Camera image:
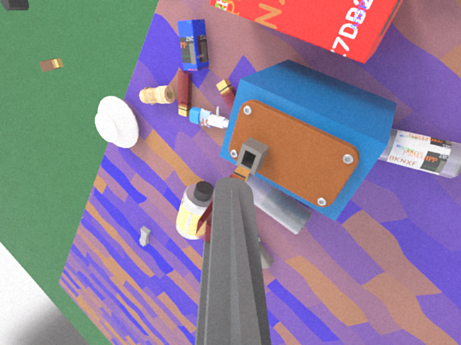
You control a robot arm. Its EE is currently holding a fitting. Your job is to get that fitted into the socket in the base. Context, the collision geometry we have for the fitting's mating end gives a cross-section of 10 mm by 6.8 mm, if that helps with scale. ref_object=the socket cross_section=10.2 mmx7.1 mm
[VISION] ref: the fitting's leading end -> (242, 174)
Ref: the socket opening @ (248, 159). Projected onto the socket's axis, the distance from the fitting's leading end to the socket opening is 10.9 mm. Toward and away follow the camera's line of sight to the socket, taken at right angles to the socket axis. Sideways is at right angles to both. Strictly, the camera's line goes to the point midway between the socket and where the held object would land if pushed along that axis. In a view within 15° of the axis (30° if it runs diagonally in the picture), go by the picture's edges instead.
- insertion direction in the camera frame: [0.51, -0.42, 0.75]
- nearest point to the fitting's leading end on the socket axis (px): (239, 167)

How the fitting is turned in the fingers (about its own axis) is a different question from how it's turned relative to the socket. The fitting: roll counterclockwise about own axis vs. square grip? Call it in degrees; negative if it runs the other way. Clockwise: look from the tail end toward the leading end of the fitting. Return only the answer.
0.4
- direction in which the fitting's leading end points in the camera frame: [0.43, -0.56, 0.71]
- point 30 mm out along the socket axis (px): (221, 184)
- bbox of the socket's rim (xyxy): [240, 149, 256, 169]
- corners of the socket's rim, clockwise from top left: (245, 149), (256, 155), (251, 169), (240, 163)

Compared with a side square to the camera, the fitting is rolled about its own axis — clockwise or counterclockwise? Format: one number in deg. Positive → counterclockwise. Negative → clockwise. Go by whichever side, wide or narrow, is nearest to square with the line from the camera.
12.1
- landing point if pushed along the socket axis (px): (251, 165)
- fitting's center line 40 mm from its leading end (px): (207, 225)
